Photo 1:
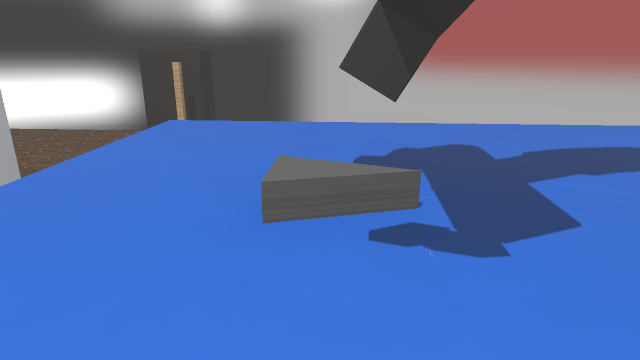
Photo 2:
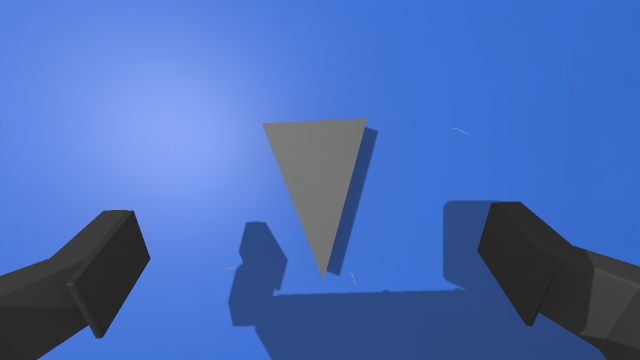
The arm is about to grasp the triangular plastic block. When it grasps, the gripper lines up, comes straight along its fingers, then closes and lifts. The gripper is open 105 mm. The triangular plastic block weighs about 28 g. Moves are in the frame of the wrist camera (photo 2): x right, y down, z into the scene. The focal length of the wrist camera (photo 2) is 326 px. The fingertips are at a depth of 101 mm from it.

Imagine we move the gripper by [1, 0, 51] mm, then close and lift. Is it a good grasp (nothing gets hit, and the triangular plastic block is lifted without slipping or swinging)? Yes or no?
Yes

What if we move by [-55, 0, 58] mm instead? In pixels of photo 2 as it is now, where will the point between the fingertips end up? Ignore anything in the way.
[204, 212]

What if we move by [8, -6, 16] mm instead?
[339, 206]
